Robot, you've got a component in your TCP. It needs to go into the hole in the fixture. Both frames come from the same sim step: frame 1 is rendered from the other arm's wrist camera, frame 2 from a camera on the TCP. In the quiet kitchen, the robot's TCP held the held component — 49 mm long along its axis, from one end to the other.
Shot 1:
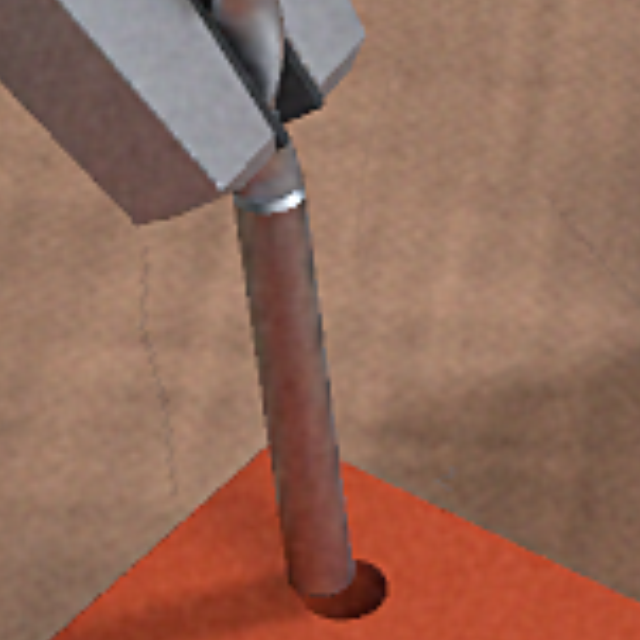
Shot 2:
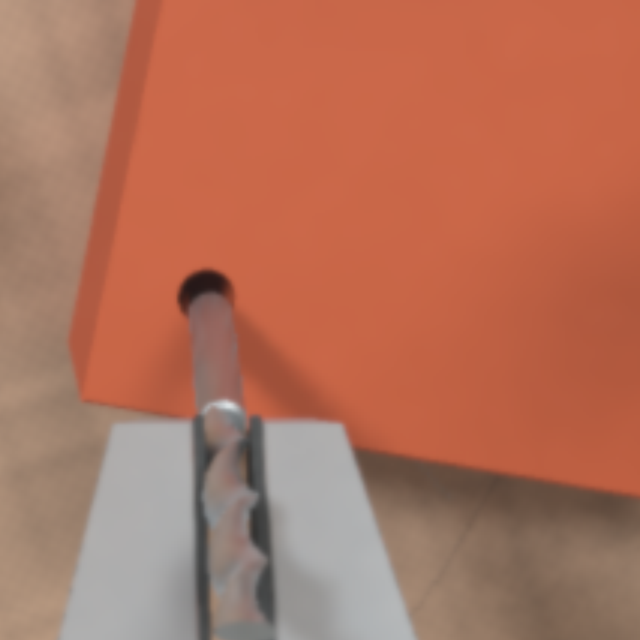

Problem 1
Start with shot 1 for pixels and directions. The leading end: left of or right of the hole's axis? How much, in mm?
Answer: Left, 1.0 mm

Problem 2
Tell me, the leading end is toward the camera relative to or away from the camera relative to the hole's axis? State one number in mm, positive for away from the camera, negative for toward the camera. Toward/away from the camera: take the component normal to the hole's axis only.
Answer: 0.3

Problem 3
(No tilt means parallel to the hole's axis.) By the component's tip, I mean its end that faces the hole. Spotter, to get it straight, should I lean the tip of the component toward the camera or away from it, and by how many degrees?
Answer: Away from the camera, 7°

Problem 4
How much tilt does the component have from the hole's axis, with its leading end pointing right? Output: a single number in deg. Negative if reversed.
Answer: 3

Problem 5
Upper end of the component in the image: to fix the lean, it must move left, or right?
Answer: right

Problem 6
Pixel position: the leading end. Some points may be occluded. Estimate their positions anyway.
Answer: (321, 581)

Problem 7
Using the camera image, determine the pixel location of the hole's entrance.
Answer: (343, 588)

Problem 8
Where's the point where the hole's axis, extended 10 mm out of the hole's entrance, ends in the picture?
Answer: (334, 437)

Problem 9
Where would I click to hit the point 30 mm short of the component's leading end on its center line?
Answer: (246, 32)

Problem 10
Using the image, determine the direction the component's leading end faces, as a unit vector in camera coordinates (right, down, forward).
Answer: [0.03, 0.78, 0.63]

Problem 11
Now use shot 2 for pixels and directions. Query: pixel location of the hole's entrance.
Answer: (206, 297)

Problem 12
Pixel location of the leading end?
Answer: (210, 312)

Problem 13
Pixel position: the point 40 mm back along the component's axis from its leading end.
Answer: (236, 550)

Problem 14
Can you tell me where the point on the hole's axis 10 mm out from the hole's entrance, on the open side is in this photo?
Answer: (223, 328)

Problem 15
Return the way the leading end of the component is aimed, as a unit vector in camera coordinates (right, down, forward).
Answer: [0.00, -0.34, 0.94]

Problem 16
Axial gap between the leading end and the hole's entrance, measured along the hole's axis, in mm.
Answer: 0.3 mm

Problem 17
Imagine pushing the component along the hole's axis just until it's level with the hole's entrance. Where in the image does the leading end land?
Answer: (209, 311)

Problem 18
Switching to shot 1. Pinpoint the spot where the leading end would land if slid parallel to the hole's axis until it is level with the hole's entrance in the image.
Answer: (322, 586)

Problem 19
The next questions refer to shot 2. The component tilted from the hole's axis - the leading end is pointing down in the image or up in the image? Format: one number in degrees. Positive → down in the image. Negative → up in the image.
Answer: -6

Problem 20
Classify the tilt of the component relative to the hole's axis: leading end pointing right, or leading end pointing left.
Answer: Right

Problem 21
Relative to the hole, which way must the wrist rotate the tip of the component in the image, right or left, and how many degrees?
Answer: Left, 5 degrees
